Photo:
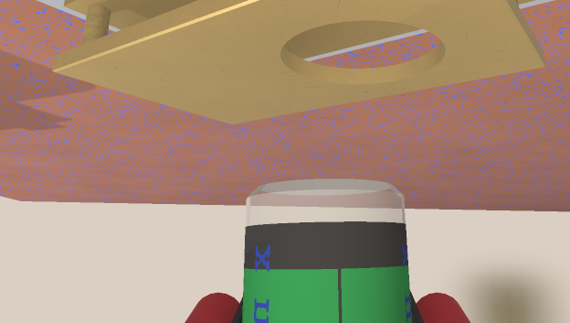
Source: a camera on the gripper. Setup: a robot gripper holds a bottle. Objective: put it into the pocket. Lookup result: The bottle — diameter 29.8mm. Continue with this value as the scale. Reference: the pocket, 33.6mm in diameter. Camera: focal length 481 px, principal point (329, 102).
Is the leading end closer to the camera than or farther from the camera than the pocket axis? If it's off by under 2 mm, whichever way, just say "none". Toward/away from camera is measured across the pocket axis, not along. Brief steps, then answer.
Leading end at (325, 188), pocket at (362, 57)
Gap along the axis ≈ 26.5 mm
Pushed straight in, it lands at (325, 59)
Its miss has a component of 1.6 px farther from the camera
Scale that way ≈ 1.83 px/mm
Offset = 1.6 / 1.83 = 0.9 mm
Answer: none
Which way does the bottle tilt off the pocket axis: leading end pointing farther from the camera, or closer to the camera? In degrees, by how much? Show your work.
Leading end at (325, 188)
20 mm back along its center line: (326, 300)
If it were straight, that would be at (324, 300)
The difference has a component of 0.0 px farther from the camera
At about 0.6 px/mm, that's 0.0 / 0.6 = 0.0 mm
Its tail end leans asin(0.0 / 20) = 0° that way
Answer: 0°
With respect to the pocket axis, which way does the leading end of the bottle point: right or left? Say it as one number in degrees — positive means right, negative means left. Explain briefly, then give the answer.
Leading end at (325, 188)
20 mm back along its center line: (326, 300)
If it were straight, that would be at (324, 300)
The difference has a component of 2.0 px right
At about 5.54 px/mm, that's 2.0 / 5.54 = 0.4 mm
Its tail end leans asin(0.4 / 20) = 1° that way, so its leading end points left
Answer: -1
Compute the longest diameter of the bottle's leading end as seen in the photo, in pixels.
135
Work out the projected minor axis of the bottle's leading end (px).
17
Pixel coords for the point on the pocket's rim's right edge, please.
(443, 56)
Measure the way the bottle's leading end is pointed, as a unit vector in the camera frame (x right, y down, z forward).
[-0.02, -0.96, 0.29]
